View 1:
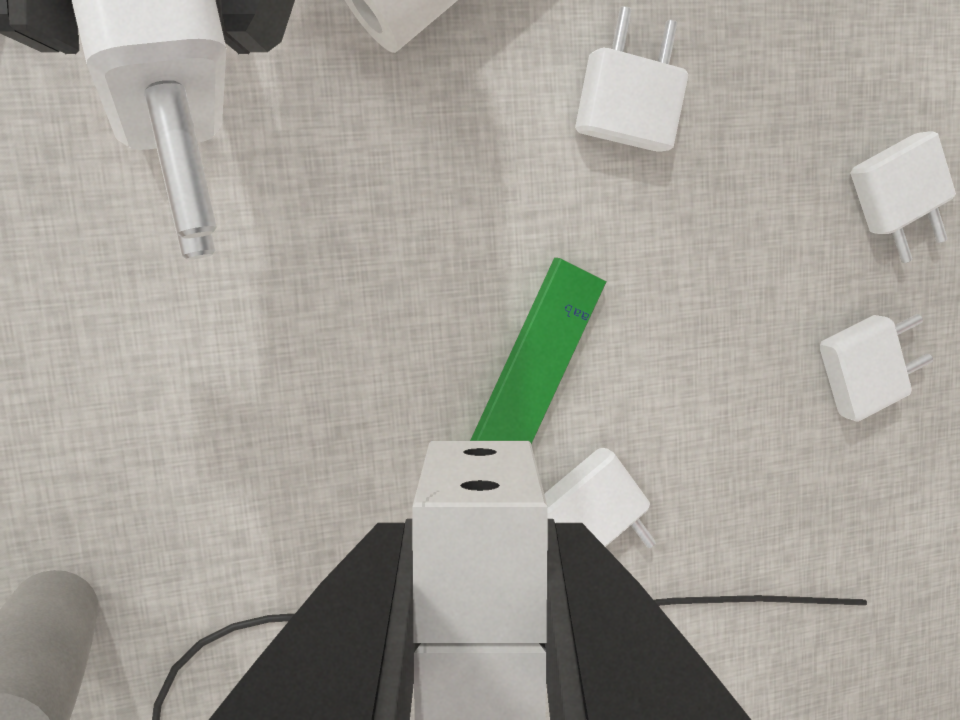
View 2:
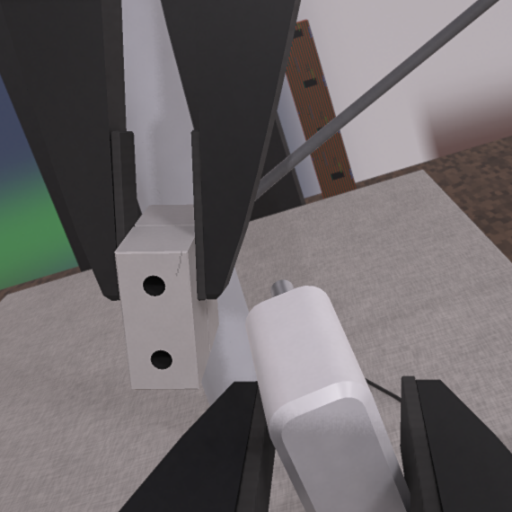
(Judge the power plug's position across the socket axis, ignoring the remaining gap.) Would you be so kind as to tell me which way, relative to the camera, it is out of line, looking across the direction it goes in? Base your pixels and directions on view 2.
Toward the camera
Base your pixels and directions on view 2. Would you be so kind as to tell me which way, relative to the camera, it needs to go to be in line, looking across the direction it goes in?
Away from the camera
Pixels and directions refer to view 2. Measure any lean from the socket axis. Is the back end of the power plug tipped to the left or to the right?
right
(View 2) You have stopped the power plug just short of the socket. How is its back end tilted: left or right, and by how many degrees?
Right, 13°
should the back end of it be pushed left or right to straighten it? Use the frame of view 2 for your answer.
left
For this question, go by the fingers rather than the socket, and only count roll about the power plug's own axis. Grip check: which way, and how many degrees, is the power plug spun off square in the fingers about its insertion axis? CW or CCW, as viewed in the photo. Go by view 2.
CCW 18°
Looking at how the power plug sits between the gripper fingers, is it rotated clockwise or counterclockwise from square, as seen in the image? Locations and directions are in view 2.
Counterclockwise
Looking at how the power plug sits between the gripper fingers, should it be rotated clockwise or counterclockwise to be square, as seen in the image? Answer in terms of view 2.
Clockwise
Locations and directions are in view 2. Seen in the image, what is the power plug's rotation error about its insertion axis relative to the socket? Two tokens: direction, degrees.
anticlockwise 18
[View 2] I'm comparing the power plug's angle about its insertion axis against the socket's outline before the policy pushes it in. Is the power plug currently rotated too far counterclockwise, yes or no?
Yes.
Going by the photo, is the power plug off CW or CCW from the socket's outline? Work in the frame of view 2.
It's off 18° CCW.
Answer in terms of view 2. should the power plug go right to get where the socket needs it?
no
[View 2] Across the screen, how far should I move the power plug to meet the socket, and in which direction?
28.3 mm to the left
